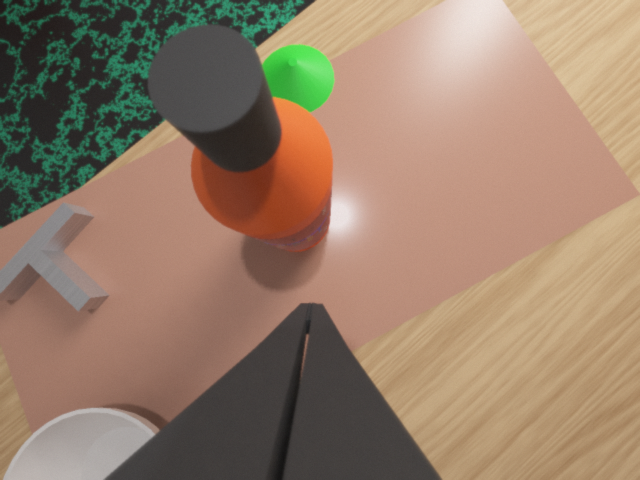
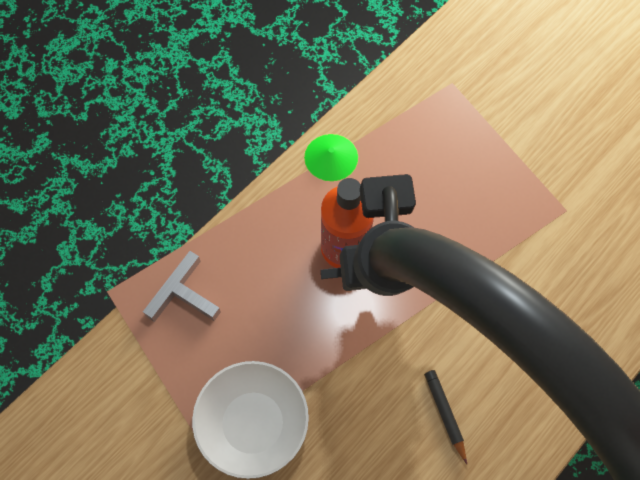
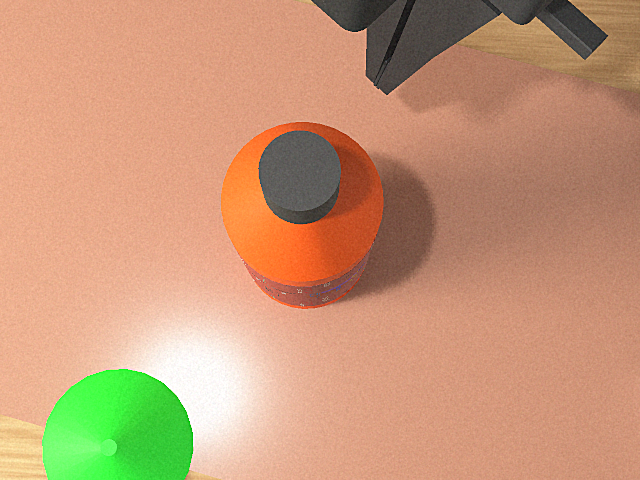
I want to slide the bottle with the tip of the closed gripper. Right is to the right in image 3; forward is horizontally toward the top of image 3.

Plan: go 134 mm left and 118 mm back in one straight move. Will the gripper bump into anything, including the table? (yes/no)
yes
